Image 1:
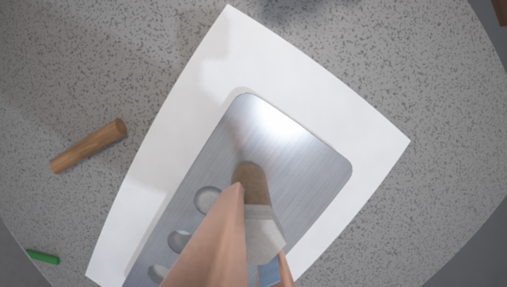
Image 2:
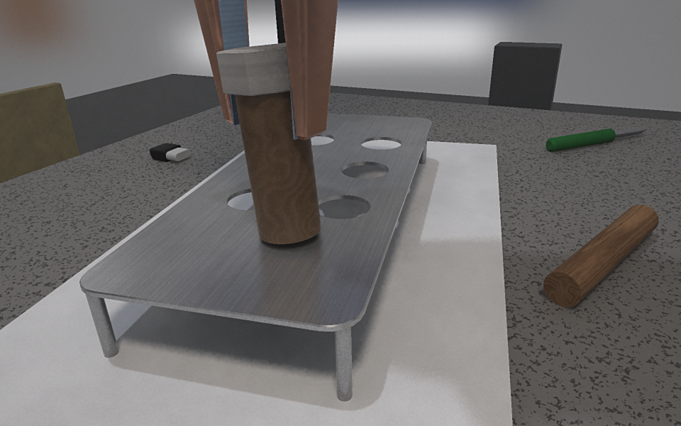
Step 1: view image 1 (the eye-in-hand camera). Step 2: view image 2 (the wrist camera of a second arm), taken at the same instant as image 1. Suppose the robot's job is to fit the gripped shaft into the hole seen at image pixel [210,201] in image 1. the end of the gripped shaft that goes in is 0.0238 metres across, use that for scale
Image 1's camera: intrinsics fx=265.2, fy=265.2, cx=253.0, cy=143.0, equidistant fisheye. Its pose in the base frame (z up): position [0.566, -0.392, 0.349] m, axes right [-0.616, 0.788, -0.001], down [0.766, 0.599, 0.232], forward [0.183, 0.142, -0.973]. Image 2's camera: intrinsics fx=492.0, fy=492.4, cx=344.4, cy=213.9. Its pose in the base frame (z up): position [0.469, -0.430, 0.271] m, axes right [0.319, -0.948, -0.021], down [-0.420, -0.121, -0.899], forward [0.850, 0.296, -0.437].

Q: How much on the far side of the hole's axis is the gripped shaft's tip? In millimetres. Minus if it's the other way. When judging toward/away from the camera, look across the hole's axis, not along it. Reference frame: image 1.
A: -23.1
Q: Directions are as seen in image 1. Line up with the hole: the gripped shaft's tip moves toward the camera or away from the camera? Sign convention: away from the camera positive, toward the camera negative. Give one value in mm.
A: 23.1
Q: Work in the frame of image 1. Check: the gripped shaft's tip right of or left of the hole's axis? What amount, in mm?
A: 22.5 mm right
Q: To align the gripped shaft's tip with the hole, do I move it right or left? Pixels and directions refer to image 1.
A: Left
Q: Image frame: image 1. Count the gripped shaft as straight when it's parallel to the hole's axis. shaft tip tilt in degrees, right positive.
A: -3
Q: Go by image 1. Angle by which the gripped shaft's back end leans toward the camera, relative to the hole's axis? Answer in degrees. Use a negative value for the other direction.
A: -4
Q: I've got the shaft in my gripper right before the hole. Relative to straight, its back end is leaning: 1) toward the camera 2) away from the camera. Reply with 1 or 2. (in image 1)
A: 2
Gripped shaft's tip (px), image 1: (248, 180)
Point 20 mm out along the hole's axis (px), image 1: (205, 215)
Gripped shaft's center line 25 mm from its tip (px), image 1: (249, 198)
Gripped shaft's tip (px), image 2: (290, 230)
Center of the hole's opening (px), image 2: (342, 206)
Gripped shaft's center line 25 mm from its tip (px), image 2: (281, 167)
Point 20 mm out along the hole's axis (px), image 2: (341, 162)
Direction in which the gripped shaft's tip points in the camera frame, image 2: [0.09, 0.92, 0.38]
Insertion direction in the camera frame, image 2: [0.02, 0.90, 0.44]
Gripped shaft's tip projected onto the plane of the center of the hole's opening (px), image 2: (290, 235)
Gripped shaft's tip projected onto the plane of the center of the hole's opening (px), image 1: (248, 178)
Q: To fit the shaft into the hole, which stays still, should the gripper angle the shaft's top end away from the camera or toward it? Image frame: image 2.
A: Angle the top end 4 degrees toward the camera.
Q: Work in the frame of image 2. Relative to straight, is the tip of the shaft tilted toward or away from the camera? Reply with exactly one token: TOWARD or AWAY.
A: TOWARD
